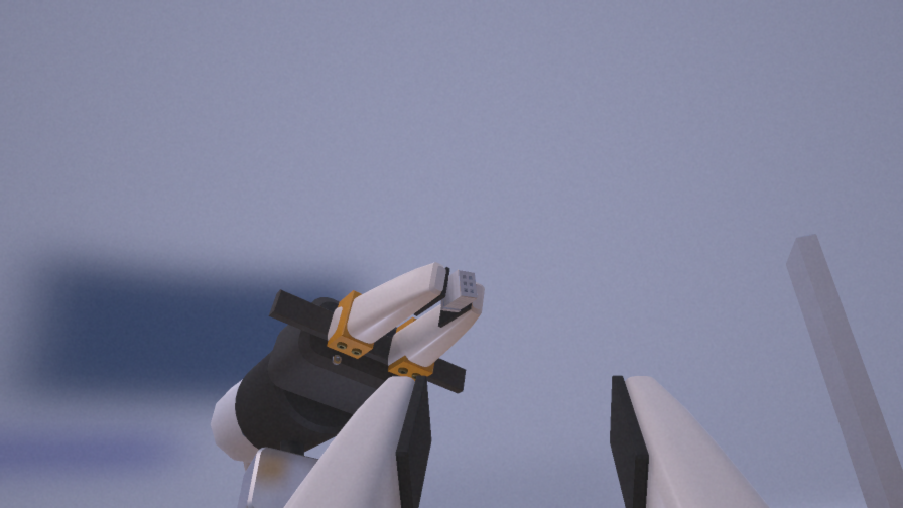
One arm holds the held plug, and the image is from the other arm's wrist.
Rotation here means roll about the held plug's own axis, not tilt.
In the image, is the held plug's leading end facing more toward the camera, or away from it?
toward
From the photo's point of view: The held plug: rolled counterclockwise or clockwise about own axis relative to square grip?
counterclockwise
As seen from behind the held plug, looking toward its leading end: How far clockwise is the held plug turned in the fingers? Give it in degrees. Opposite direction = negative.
+16
